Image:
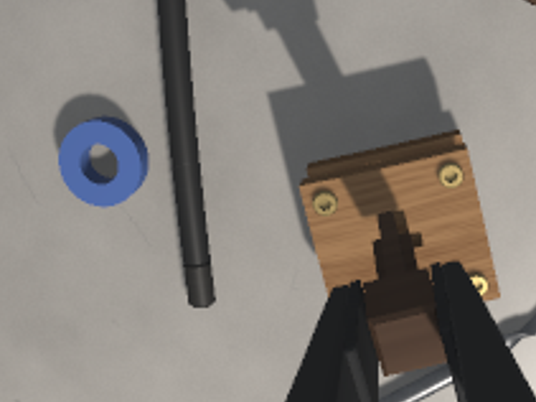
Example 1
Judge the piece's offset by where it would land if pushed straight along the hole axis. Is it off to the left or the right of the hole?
left

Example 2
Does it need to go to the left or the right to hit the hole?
right

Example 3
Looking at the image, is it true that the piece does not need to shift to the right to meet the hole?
No

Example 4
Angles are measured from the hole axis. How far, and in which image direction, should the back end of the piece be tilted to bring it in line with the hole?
4° to the left

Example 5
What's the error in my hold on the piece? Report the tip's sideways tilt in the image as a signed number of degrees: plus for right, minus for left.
-4°

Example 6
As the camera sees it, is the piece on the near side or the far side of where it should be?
the near side

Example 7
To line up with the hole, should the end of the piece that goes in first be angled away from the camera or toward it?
away

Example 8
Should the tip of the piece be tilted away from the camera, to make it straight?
Yes

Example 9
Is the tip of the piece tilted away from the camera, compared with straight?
No
